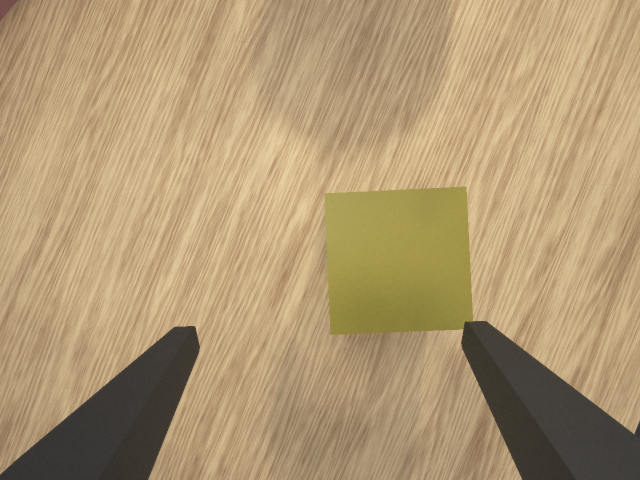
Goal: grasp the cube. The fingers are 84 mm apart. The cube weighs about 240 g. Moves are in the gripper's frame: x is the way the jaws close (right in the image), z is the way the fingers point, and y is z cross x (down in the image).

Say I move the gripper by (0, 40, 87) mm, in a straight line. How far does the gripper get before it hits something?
About 46 mm

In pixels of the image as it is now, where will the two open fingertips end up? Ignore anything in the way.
(257, 293) and (399, 290)

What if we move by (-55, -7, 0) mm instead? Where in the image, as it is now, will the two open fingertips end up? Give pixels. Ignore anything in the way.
(22, 322) and (288, 318)

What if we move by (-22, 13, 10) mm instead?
(153, 347) and (386, 344)

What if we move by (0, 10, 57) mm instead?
(240, 273) and (416, 270)

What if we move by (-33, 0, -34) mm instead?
(9, 437) and (372, 433)

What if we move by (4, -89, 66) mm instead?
(222, 38) and (443, 30)

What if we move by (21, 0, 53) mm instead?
(281, 258) and (467, 255)
